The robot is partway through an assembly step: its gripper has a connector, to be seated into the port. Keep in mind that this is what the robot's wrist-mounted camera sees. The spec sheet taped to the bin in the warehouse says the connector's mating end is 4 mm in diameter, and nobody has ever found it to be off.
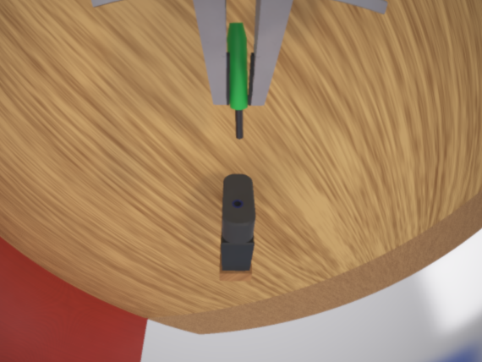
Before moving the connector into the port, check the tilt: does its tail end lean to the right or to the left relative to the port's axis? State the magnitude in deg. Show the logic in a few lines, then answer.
Tip at [239, 138]
50 mm back along its center line: [236, 40]
If it were straight, that would be at [242, 40]
The difference has a component of 5.4 px to the left
At about 2.32 px/mm, that's 5.4 / 2.32 = 2.3 mm
Its tail end leans asin(2.3 / 50) = 3° that way, so its tip points to the right
So: 3 degrees left
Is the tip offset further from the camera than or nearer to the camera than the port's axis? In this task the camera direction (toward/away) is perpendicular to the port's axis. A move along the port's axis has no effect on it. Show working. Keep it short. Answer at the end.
Tip at [239, 138], port at [237, 203]
Gap along the axis ≈ 46.8 mm
Pushed straight in, it lands at [237, 200]
Its miss has a component of 3.6 px further from the camera
Scale that way ≈ 1.12 px/mm
Offset = 3.6 / 1.12 = 3.2 mm
So: Further
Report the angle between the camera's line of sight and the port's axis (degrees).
43
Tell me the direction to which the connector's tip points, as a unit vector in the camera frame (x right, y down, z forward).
[0.05, 0.78, 0.62]
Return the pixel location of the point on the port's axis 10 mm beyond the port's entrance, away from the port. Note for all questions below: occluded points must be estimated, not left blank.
[238, 192]
